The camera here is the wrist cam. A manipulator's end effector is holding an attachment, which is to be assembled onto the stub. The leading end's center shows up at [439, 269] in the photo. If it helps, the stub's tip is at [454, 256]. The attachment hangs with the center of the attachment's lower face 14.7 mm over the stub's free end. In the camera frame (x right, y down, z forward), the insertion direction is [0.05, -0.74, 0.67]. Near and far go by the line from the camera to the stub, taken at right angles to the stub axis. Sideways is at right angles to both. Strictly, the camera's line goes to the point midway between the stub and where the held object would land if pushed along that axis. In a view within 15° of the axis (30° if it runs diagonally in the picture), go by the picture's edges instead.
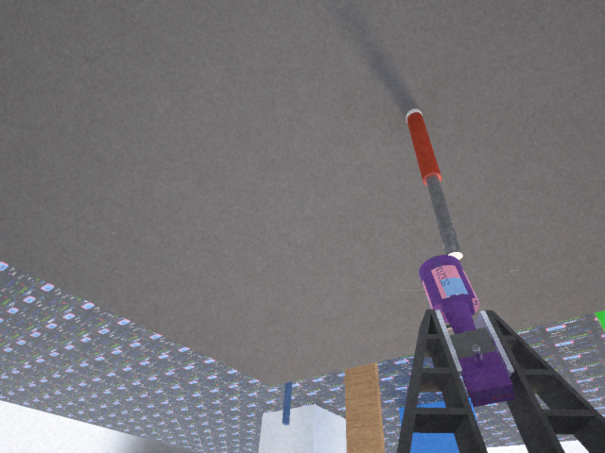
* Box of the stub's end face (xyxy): [446, 252, 462, 261]
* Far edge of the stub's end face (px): [455, 260]
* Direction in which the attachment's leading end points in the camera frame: [0.00, -0.62, 0.78]
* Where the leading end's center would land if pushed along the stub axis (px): [432, 240]

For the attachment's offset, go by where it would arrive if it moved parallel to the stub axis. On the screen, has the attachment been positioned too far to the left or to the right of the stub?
It has been positioned too far to the left.

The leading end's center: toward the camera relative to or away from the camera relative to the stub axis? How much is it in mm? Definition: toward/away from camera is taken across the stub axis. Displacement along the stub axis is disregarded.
Toward, 14.5 mm

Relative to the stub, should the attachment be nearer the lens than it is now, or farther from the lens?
Farther

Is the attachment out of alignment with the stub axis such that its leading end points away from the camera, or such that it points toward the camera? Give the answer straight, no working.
Away

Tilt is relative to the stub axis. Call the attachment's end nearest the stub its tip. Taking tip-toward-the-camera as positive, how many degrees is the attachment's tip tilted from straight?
-7 degrees
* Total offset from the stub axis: 16.1 mm
